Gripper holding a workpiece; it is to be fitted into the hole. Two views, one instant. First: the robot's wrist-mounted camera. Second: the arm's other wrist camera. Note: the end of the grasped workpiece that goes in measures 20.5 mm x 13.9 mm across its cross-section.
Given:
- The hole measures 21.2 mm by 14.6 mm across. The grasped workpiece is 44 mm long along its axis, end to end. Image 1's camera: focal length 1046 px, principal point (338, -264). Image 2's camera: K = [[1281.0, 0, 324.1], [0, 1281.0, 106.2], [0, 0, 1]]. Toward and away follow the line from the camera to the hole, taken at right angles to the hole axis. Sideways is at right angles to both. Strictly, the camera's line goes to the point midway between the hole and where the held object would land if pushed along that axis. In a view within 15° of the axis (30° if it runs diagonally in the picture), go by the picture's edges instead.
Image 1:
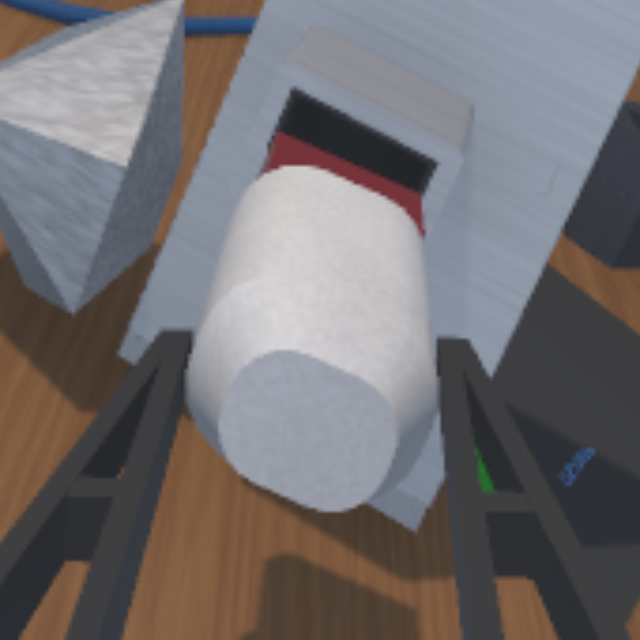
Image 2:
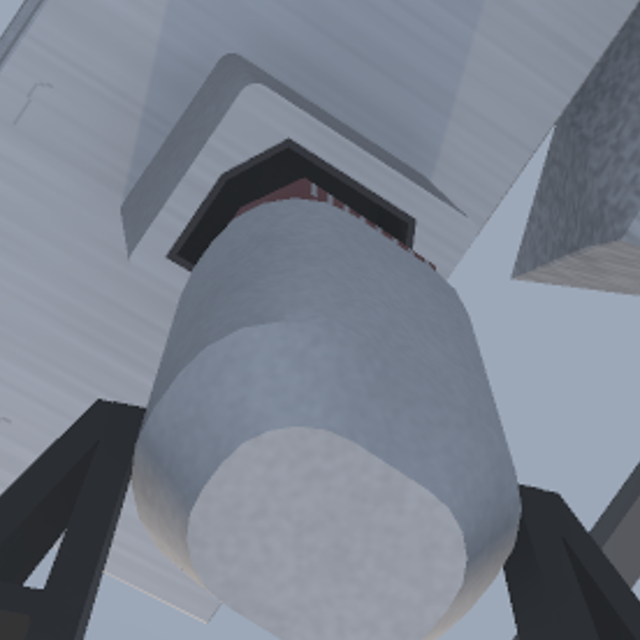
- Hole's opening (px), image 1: (342, 173)
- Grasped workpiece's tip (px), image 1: (327, 209)
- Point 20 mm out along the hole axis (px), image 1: (306, 246)
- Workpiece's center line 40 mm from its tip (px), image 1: (310, 402)
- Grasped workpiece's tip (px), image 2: (325, 281)
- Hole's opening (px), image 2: (307, 246)
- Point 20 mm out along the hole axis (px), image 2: (352, 321)
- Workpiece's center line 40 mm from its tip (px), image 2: (326, 512)
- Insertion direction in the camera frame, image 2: [-0.20, -0.21, 0.96]
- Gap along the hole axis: 10.4 mm
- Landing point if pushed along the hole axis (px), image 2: (304, 245)
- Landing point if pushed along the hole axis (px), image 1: (345, 174)

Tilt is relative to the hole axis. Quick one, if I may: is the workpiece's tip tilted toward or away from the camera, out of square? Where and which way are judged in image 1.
Away

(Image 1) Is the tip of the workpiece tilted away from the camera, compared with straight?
Yes

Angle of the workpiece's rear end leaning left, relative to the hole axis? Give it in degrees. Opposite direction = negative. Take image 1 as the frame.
-9

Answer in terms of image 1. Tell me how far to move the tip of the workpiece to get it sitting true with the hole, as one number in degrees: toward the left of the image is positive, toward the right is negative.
-9°

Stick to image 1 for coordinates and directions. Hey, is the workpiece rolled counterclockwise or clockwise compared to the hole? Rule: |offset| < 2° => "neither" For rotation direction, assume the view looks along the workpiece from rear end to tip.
neither
